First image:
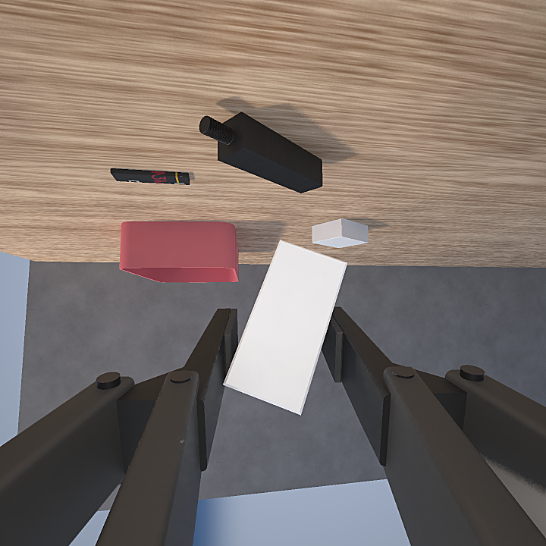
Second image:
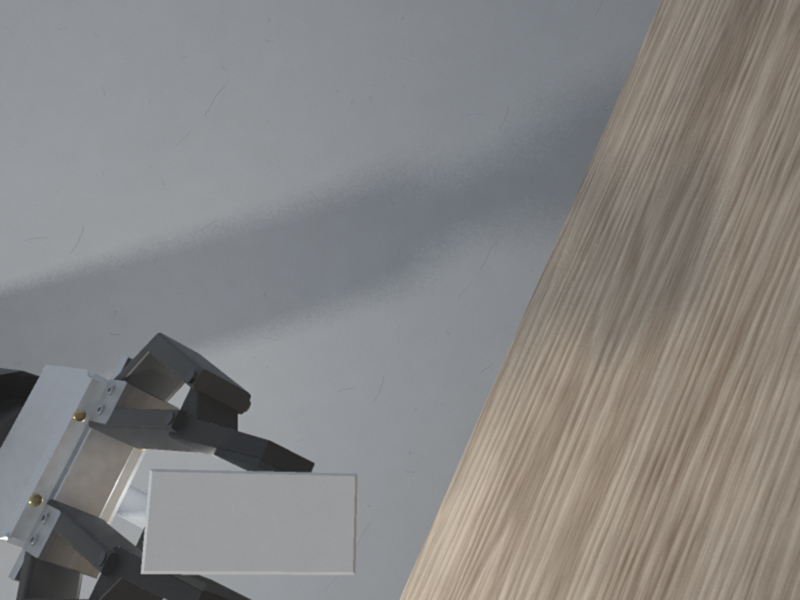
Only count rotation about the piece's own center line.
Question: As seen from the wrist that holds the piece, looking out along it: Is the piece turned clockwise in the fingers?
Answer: yes
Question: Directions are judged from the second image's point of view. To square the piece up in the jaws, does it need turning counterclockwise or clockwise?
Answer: clockwise
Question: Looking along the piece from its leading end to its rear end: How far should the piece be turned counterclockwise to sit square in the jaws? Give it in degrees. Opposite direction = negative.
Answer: -21
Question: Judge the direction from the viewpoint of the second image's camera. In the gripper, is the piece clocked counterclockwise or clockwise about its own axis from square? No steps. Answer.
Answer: counterclockwise
